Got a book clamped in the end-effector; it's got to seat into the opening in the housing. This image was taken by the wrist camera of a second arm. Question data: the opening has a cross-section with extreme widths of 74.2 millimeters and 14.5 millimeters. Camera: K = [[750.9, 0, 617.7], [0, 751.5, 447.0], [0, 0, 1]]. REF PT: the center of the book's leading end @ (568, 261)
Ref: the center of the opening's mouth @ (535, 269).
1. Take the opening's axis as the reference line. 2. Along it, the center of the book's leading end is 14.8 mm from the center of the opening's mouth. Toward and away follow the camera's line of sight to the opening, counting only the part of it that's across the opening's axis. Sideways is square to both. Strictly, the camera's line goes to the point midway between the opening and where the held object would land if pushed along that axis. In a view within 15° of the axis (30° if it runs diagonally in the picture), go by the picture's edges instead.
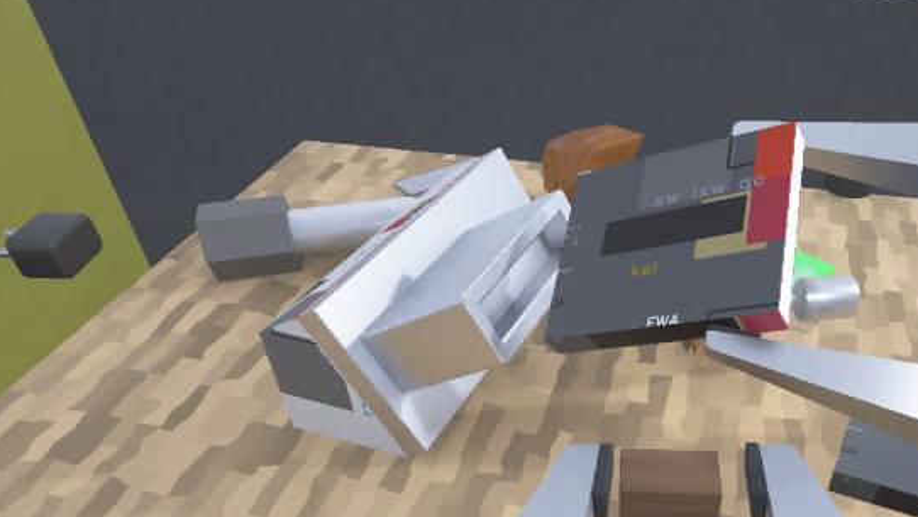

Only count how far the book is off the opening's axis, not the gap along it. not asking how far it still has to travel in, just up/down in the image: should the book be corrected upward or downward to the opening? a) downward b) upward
b
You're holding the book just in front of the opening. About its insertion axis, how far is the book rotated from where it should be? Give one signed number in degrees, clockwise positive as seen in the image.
-28°
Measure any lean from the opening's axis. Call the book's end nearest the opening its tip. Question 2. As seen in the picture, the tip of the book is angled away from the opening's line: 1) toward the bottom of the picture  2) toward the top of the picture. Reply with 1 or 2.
2
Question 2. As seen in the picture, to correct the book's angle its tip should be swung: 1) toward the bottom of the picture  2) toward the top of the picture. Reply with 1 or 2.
1
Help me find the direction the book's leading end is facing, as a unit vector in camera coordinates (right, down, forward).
[-0.88, 0.03, 0.48]
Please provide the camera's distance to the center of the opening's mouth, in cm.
29.1 cm
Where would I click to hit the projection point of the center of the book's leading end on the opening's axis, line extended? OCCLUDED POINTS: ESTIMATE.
(567, 257)
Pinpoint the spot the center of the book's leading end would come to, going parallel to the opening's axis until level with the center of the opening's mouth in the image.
(537, 273)
